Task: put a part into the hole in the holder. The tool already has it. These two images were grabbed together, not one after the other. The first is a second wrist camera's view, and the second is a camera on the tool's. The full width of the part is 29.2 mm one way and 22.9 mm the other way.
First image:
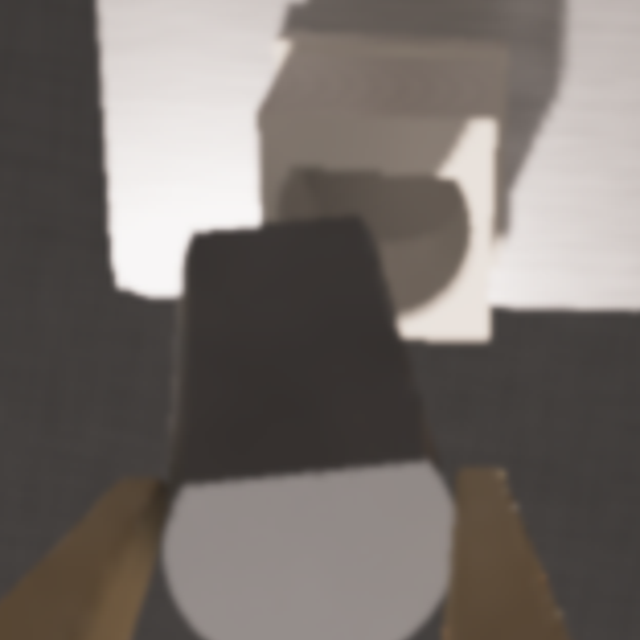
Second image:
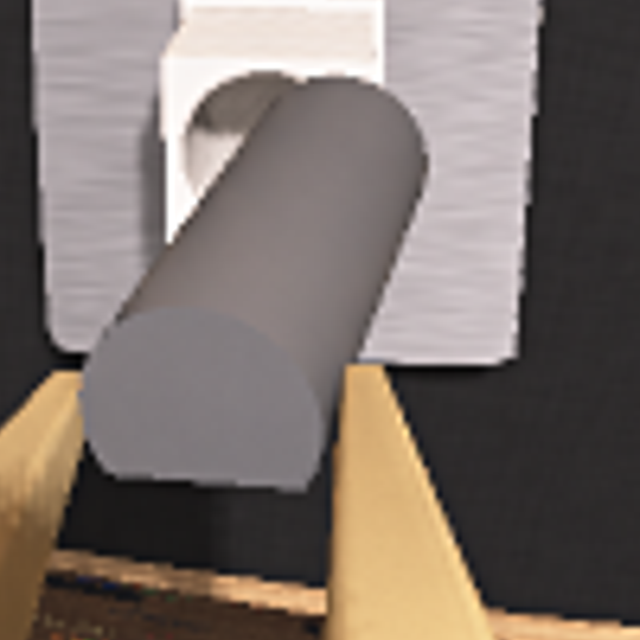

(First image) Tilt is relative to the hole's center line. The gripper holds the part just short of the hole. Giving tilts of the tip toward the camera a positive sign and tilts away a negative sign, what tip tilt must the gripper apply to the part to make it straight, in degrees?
+4°
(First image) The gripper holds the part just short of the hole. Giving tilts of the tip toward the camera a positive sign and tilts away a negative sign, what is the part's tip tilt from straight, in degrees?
-4°
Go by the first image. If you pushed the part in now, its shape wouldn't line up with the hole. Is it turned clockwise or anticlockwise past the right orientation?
It's turned anticlockwise past it.
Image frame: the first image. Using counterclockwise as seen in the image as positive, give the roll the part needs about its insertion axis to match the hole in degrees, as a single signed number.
-4
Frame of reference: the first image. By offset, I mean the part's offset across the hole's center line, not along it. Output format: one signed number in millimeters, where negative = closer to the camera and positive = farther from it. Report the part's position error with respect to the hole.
7.3
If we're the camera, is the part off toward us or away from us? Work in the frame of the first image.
away from us
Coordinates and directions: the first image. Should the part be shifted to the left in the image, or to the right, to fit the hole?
It should be shifted to the right.
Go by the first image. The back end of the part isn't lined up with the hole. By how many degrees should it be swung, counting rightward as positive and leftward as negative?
-9°
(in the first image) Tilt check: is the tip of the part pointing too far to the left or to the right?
left
